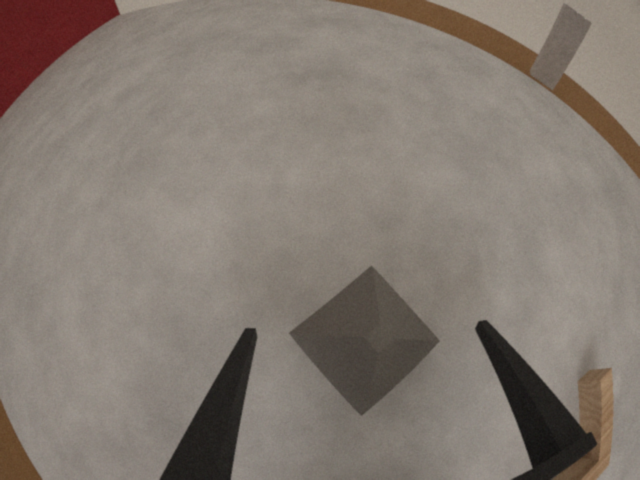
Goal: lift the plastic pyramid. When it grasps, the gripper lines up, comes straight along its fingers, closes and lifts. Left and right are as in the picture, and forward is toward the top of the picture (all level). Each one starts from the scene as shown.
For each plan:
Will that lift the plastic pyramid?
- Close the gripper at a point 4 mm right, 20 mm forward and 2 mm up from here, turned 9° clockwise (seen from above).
No.
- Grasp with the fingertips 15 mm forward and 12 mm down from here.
No.
